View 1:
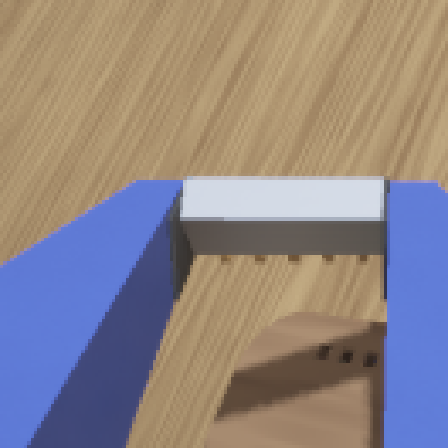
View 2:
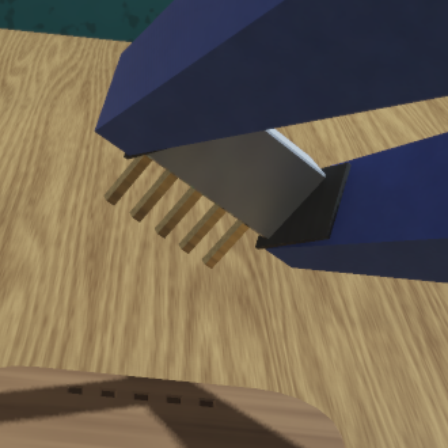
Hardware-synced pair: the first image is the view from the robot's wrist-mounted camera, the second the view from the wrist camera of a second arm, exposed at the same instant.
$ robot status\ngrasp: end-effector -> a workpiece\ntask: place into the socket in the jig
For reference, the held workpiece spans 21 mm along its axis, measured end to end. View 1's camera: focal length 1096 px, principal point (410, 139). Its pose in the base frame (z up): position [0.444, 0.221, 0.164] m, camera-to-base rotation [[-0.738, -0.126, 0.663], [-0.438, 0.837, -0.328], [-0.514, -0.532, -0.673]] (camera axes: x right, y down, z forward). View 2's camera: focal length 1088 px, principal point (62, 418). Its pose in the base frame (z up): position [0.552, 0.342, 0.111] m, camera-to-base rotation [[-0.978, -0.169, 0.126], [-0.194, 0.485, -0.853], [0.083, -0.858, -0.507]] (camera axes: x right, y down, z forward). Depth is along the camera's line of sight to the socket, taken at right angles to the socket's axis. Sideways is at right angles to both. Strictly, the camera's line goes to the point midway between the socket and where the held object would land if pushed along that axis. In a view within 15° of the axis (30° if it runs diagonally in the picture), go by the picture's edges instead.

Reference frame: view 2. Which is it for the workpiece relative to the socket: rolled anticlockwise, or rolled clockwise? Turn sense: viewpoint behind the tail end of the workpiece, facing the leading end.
anticlockwise
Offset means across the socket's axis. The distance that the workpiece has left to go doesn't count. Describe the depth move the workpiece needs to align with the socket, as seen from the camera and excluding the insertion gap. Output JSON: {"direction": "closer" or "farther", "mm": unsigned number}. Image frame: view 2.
{"direction": "closer", "mm": 6}
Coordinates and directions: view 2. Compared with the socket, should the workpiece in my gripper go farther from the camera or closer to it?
It should go closer to the camera.
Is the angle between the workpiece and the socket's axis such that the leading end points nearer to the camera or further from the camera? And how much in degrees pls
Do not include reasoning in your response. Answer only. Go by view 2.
5 degrees nearer
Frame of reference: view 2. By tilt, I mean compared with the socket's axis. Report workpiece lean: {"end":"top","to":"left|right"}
{"end":"top","to":"right"}
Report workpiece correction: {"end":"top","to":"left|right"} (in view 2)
{"end":"top","to":"left"}
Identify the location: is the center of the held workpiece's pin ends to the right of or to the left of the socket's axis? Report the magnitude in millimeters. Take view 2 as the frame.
1 mm left
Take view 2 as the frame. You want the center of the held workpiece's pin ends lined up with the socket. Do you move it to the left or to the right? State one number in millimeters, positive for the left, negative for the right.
-1
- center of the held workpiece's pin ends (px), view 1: (295, 258)
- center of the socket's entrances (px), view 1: (370, 359)
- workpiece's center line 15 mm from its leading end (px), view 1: (286, 217)
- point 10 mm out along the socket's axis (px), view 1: (335, 333)
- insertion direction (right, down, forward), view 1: [0.51, 0.53, 0.67]
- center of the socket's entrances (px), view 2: (141, 395)
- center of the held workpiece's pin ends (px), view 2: (159, 233)
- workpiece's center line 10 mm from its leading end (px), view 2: (205, 181)
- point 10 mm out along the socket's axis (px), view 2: (149, 337)
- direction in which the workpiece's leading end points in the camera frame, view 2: [-0.62, 0.68, 0.40]
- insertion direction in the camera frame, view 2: [-0.08, 0.86, 0.51]
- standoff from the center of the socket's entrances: 24 mm
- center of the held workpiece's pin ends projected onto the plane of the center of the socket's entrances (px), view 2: (139, 377)
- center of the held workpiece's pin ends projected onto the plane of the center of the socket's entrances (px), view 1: (381, 326)
